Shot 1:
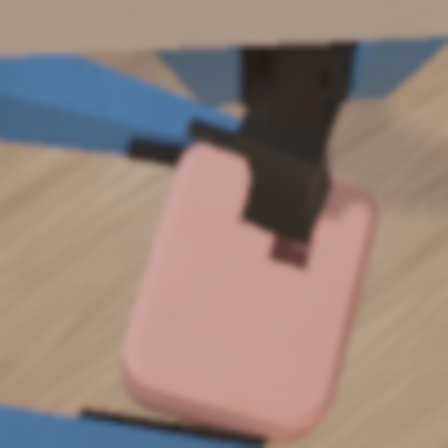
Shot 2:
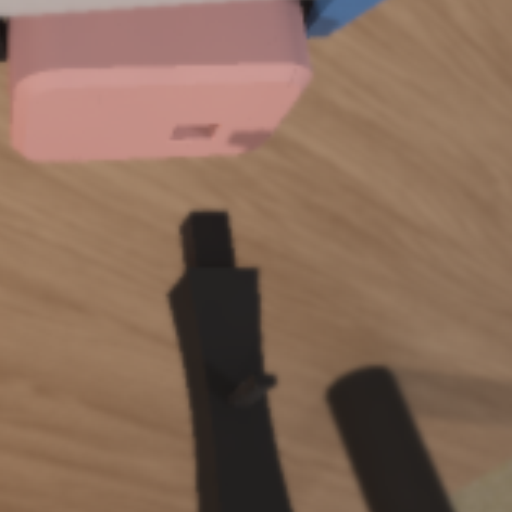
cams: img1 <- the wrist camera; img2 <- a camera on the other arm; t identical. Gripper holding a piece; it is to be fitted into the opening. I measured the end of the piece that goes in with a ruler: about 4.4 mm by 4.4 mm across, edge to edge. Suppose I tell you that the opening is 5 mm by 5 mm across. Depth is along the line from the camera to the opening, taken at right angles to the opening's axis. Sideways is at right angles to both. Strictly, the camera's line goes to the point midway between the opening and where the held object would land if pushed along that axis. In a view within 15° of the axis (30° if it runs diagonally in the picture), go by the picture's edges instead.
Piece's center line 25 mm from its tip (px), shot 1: (289, 148)
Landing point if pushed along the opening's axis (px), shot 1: (274, 244)
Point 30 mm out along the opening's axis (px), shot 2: (225, 402)
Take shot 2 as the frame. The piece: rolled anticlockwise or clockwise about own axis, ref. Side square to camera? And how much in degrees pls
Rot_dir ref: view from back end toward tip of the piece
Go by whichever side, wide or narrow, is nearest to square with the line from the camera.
Hard to tell from this view: probably between 48 degrees clockwise and 10 degrees clockwise. I'd look again from closer, or from another side.
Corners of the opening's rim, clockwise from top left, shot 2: (176, 126), (219, 124), (211, 139), (169, 141)
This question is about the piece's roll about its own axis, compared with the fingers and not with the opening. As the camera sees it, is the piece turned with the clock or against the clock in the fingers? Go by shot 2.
with
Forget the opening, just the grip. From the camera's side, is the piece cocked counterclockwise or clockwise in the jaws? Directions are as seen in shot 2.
clockwise
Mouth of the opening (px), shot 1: (292, 245)
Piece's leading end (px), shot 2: (203, 218)
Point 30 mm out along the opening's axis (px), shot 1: (329, 171)
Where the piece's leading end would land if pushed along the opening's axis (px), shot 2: (192, 126)
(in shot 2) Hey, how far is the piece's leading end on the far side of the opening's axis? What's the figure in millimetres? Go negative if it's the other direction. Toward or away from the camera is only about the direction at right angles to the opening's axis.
-2.3
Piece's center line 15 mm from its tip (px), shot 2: (221, 354)
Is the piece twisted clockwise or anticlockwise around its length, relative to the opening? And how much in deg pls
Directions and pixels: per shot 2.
Unclear from this view: probably between 30 degrees clockwise and 0 degrees. I'd look again from closer, or from another side.
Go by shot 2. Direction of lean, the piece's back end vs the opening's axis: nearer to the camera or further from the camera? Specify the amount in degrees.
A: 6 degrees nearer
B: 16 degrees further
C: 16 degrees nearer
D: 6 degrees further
A
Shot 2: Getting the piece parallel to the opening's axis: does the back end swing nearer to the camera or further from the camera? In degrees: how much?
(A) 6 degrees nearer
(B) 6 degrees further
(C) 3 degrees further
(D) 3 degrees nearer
B
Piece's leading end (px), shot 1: (285, 221)
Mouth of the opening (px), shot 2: (194, 133)
